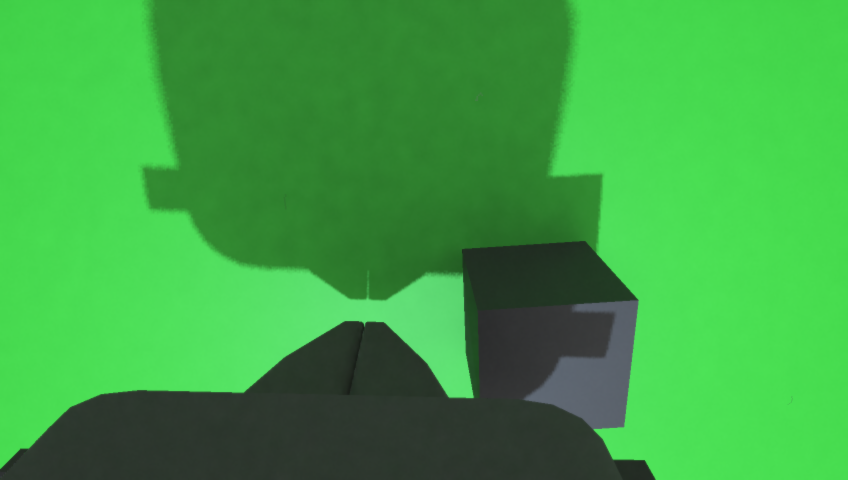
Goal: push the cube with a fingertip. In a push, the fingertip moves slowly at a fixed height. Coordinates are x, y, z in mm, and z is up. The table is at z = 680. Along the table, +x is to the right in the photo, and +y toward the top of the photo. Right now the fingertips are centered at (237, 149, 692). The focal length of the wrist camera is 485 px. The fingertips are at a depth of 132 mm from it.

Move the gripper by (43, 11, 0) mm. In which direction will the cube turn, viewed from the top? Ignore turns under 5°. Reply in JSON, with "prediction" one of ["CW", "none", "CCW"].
{"prediction": "CW"}
